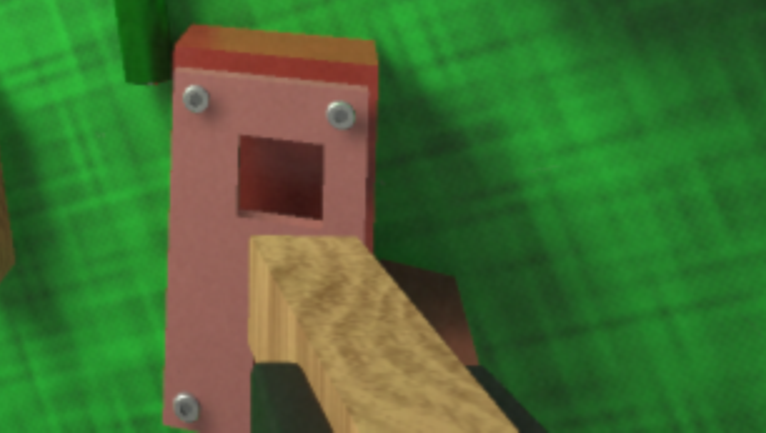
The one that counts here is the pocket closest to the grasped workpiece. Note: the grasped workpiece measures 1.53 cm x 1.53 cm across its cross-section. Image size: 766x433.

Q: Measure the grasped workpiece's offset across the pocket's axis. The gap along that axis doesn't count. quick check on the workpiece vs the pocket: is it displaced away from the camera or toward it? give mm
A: toward the camera, 11.6 mm

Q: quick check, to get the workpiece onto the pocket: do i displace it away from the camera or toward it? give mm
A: away from the camera, 11.6 mm

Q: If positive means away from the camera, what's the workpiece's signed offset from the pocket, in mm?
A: -11.6 mm

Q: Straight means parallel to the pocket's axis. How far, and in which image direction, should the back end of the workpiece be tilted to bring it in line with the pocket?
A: 18° to the left

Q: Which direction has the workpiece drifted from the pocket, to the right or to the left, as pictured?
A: It has drifted to the right.
